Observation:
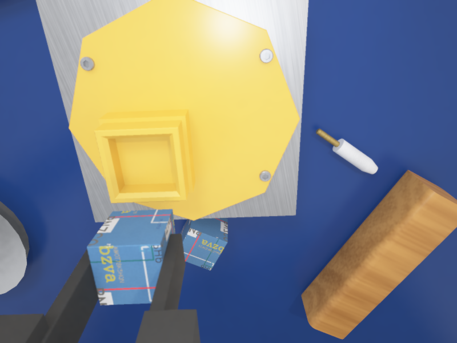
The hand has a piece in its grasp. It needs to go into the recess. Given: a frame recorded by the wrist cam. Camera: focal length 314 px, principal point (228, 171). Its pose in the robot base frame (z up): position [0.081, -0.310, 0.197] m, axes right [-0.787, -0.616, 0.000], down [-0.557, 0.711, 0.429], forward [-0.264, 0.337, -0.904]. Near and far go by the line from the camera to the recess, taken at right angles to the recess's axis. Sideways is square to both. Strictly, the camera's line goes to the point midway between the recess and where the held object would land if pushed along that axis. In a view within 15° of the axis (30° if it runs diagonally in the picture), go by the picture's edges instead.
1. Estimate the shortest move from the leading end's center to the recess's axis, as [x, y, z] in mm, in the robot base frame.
[19.4, -20.3, 0.0]

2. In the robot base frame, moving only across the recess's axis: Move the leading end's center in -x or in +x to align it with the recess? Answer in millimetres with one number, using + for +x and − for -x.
+19.4

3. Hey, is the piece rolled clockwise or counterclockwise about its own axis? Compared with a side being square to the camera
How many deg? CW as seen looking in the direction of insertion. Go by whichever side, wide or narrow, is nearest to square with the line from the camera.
Counterclockwise, 27.7 deg

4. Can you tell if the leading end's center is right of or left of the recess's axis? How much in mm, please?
Right, 15.3 mm

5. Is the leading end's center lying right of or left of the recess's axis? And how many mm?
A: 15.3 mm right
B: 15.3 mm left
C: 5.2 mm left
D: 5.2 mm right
A

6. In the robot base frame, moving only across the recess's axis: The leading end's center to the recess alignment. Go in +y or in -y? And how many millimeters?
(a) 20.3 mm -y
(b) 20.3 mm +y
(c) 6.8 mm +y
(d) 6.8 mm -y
a

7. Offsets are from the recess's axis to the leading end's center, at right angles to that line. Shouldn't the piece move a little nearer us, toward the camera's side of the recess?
Yes

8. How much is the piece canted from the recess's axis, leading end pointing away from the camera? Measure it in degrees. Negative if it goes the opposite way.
+4.7

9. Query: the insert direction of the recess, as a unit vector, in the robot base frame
[0.00, 0.00, -1.00]

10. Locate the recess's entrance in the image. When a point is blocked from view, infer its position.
(142, 167)

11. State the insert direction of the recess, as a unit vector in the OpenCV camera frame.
[0.00, -0.43, 0.90]

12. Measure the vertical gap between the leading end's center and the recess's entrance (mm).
16.3 mm

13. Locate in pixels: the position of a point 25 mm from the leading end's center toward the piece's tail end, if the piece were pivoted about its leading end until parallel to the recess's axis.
(132, 274)

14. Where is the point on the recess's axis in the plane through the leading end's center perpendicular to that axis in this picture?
(133, 183)

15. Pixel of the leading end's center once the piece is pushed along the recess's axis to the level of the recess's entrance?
(154, 216)
